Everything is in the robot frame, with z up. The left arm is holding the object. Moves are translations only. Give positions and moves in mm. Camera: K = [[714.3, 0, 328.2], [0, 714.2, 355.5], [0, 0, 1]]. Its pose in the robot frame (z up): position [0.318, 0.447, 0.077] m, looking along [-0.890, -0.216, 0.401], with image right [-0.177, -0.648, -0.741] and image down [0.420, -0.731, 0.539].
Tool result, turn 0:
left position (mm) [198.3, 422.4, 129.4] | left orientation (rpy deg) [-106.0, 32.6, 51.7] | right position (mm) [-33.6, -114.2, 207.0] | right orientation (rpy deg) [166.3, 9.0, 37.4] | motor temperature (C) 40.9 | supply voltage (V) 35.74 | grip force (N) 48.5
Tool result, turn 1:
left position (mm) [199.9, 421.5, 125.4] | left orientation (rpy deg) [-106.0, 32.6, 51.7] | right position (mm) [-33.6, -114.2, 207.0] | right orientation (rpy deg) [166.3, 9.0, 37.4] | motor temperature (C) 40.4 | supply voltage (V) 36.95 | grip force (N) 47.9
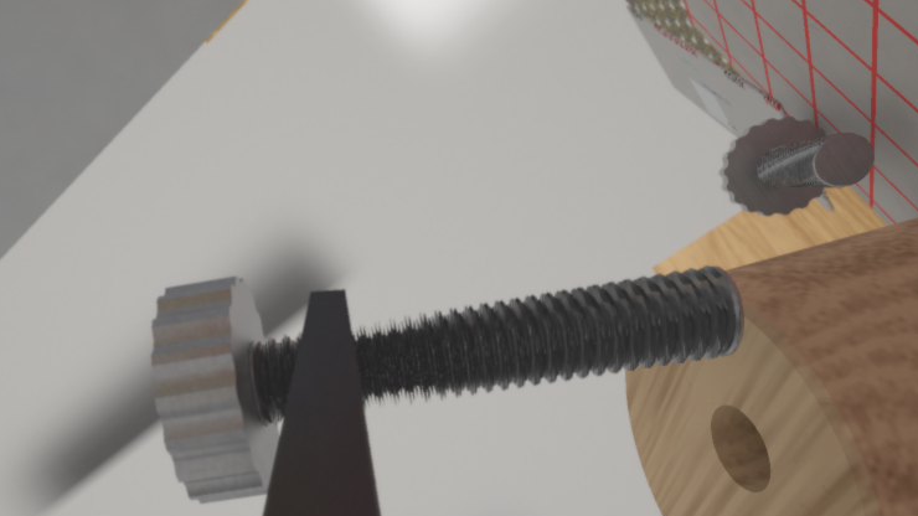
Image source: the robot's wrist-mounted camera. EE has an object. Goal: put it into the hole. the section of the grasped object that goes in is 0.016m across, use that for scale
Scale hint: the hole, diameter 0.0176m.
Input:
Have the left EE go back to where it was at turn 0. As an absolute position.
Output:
[198.3, 422.4, 129.4]
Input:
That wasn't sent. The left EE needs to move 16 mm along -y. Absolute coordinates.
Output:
[199.9, 405.5, 125.4]
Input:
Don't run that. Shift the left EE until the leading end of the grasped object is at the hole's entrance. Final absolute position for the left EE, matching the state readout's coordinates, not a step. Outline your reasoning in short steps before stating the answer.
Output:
Now at [199.9, 421.5, 125.4]
Move by [-8.6, -31.8, 11.2]
x: 199.9 - 8.6 = 191.3
y: 421.5 - 31.8 = 389.7
z: 125.4 + 11.2 = 136.6
Answer: [191.3, 389.7, 136.6]
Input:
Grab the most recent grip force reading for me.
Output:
47.9 N
